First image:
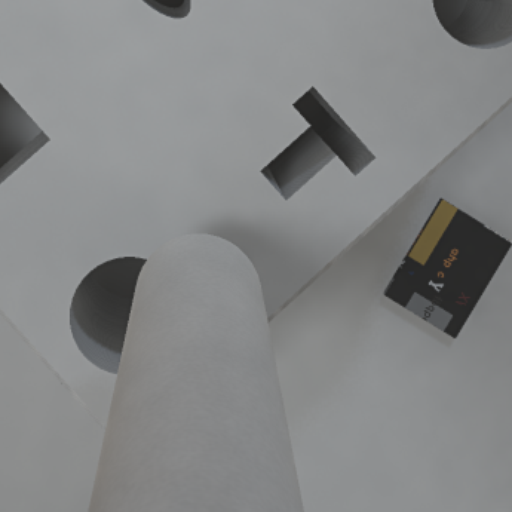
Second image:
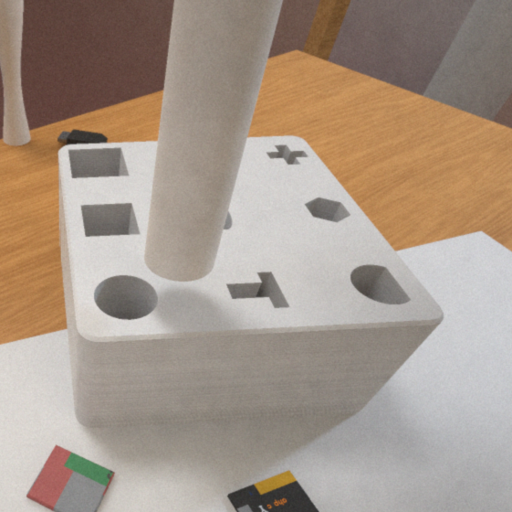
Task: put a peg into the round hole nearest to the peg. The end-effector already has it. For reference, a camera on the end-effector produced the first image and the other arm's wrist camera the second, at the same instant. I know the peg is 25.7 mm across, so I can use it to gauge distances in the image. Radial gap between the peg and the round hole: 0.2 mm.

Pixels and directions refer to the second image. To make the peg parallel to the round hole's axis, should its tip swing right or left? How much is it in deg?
left, 2 degrees

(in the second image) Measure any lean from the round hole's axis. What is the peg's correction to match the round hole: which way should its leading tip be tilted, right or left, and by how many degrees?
Left, 2 degrees

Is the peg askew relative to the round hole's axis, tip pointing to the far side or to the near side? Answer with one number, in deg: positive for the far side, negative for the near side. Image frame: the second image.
-2

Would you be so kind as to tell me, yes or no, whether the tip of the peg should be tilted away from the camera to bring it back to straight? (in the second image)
Yes

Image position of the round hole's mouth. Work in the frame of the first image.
(128, 316)

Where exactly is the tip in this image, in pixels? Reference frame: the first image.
(198, 297)

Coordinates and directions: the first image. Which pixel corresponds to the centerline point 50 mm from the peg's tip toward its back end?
(197, 400)

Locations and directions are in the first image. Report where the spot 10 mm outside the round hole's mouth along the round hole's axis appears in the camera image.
(127, 332)

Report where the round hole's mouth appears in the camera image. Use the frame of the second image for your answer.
(125, 296)

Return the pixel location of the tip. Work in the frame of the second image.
(178, 259)

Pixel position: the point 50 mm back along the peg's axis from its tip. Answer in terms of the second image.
(204, 120)

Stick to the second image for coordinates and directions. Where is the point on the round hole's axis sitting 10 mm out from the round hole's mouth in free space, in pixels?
(128, 277)

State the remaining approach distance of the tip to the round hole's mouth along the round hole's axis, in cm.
1.97 cm

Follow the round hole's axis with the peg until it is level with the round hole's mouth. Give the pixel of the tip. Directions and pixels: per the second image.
(169, 297)

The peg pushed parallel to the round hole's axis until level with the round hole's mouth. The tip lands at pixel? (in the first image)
(194, 268)

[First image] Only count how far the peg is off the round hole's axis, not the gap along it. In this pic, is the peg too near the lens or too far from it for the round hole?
Too near

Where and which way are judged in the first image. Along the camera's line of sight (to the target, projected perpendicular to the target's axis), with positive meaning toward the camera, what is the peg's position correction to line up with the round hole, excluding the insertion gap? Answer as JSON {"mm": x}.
{"mm": -10.1}
